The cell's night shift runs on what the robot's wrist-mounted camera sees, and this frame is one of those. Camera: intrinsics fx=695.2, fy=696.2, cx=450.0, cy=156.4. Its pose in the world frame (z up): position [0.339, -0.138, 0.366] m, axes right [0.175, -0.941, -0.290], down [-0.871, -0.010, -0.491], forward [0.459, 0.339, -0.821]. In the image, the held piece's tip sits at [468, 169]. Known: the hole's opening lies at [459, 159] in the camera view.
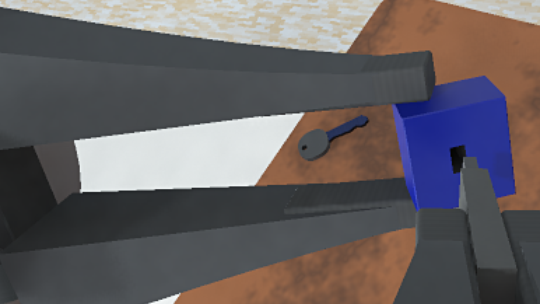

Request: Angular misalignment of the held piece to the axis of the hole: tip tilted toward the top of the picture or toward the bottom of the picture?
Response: Down
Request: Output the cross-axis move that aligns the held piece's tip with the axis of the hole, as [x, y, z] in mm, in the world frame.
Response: [-1.1, 0.0, -1.6]
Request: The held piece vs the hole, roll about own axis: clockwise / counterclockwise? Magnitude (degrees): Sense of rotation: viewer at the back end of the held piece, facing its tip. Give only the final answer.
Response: 11° clockwise
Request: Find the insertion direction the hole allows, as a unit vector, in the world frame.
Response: [0.70, 0.52, -0.48]
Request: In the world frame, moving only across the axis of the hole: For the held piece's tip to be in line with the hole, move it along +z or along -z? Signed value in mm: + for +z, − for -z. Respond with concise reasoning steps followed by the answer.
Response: Move right ≈ 0.3 mm, along [0.34, -0.84, -0.41]
Move toward the bottom of the picture ≈ 1.9 mm, along [-0.62, 0.12, -0.77]
z: 0.3 × -0.41 + 1.9 × -0.77 = -1.6 mm
=> -1.6
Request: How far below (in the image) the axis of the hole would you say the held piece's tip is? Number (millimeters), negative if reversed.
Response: -1.9
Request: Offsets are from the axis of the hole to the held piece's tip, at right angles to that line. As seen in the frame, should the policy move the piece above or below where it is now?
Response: Below
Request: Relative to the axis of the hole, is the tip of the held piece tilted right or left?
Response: Right
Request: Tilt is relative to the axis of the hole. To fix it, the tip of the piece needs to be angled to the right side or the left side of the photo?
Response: It needs to be angled to the left side.
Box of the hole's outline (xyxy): [449, 144, 468, 174]
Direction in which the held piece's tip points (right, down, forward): [-0.05, -0.34, 0.94]
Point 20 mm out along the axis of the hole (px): [482, 197]
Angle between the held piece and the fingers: 0°
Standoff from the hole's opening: 9.9 mm
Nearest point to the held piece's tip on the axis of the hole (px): [469, 177]
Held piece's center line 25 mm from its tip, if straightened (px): [503, 223]
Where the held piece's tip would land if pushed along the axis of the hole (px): [457, 151]
